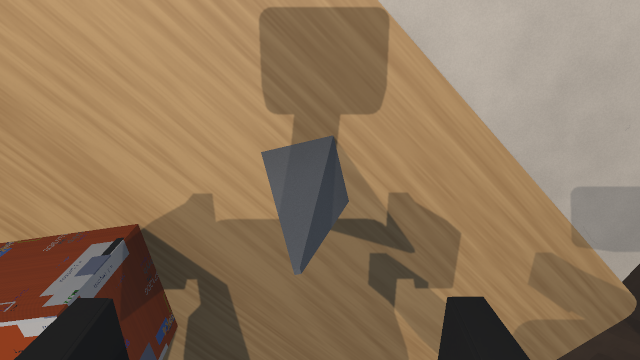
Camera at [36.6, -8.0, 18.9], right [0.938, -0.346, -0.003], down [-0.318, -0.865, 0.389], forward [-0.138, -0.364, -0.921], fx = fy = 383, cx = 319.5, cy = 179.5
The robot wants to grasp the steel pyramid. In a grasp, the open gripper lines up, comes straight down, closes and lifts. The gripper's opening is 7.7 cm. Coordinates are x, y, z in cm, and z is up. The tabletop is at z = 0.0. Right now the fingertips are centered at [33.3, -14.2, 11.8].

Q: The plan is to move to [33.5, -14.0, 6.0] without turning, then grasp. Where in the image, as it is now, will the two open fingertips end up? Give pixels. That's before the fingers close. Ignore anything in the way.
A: [196, 209] and [401, 208]

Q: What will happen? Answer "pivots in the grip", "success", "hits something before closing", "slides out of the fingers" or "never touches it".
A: success

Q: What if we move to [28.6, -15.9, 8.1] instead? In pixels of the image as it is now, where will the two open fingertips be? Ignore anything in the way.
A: [82, 322] and [293, 322]

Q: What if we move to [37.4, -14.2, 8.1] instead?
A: [290, 209] and [534, 207]

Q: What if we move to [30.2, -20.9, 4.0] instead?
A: [213, 325] and [366, 325]

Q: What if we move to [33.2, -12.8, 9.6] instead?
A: [128, 237] and [402, 236]
